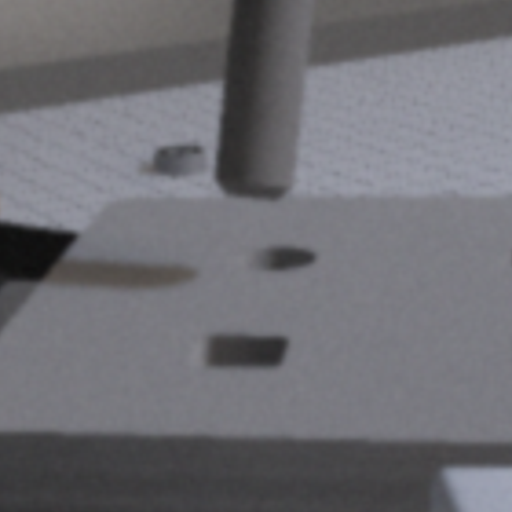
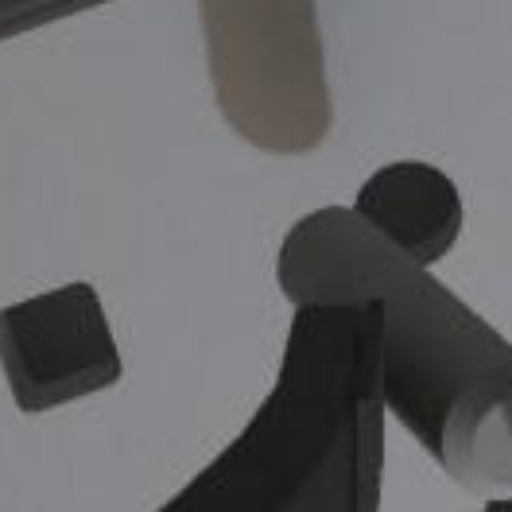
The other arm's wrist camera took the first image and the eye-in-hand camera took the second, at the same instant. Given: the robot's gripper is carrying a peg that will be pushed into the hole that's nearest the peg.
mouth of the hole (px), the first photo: (277, 258)
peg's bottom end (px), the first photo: (251, 197)
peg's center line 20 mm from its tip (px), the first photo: (270, 26)
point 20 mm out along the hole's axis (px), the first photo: (270, 96)
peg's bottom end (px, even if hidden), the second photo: (325, 256)
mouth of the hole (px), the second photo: (407, 215)
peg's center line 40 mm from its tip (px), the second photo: (491, 418)
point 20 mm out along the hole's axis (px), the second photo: (417, 280)
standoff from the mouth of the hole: 9.5 mm
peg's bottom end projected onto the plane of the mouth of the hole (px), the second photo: (324, 226)
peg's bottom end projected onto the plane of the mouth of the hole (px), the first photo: (255, 276)
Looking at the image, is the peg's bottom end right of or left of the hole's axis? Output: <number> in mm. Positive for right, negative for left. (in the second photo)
-7.3
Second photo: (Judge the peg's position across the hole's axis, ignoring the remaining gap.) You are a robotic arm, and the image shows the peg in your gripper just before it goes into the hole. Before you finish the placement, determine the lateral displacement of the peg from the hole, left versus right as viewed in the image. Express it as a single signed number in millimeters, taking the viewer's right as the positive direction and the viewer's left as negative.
-7.3 mm
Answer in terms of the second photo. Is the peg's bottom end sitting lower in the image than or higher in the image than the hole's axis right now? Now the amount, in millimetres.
lower, 0.8 mm
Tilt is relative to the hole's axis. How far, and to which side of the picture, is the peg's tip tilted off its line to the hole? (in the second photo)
16° to the left
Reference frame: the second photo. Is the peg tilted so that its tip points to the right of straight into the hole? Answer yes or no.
no
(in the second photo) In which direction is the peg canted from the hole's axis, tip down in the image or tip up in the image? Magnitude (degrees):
up, 1°
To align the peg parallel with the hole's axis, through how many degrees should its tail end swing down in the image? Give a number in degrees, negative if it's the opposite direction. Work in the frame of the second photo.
-1
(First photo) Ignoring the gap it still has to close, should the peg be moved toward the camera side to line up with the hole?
No
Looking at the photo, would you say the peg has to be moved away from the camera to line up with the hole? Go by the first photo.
Yes
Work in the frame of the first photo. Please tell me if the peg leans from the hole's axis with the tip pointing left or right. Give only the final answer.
left
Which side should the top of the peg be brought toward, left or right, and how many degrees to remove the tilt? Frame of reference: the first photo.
Left, 9°
